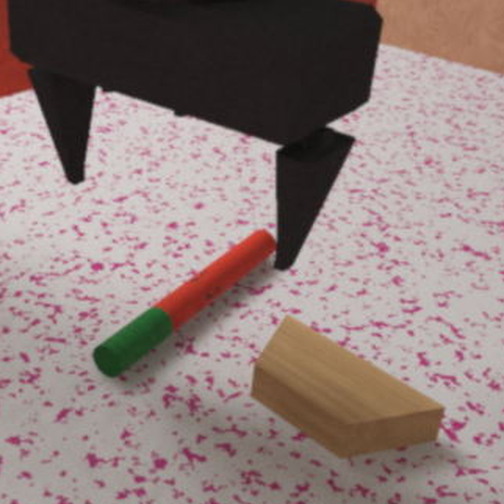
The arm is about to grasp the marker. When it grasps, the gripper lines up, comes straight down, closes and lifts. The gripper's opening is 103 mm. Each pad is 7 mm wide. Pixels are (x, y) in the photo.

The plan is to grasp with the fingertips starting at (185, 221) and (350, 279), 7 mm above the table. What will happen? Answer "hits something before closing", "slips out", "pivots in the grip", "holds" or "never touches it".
holds
